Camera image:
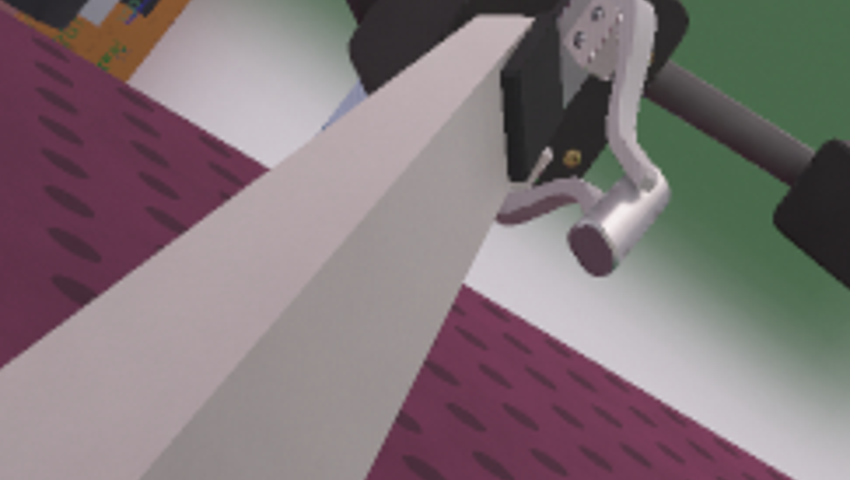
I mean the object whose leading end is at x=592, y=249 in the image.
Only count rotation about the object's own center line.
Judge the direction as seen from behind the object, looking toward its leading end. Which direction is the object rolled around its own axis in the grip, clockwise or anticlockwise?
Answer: Anticlockwise
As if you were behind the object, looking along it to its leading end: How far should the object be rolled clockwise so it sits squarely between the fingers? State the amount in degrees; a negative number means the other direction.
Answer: 21.3
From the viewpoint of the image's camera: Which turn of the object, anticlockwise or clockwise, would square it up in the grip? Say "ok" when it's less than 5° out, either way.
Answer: Anticlockwise
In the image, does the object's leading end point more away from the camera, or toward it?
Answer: Toward
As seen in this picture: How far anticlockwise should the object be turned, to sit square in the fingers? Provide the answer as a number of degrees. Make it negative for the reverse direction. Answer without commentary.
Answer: 21.3
